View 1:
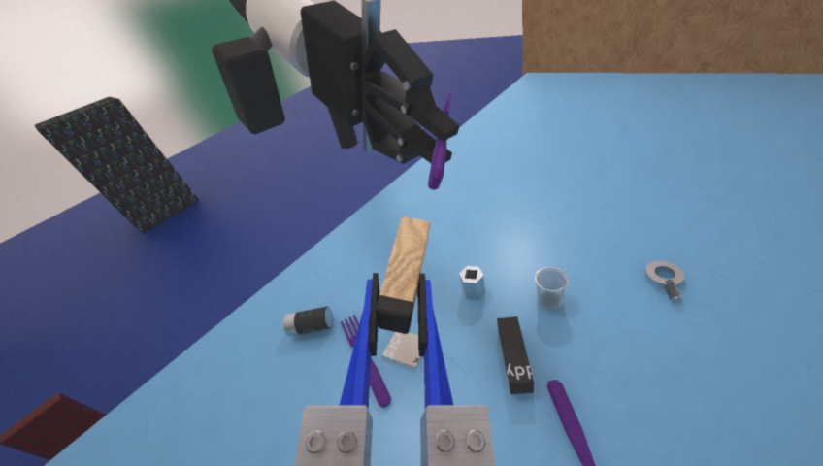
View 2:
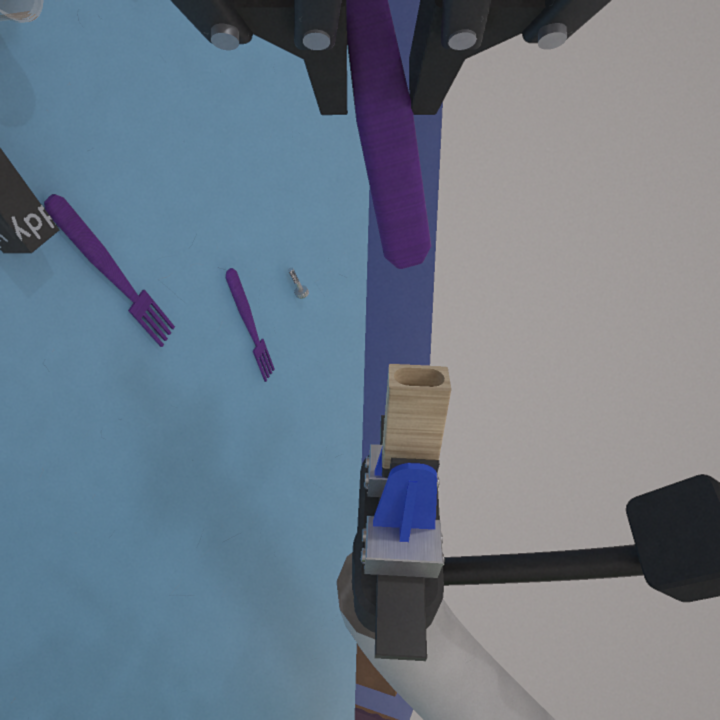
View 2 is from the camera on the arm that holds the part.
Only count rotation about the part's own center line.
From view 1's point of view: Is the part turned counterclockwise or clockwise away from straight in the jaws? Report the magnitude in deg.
Clockwise, 7°

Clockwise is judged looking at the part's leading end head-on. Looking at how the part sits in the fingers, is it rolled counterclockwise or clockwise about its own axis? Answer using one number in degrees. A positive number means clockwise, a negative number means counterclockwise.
7

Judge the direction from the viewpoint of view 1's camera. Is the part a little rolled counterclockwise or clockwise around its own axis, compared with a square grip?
Clockwise
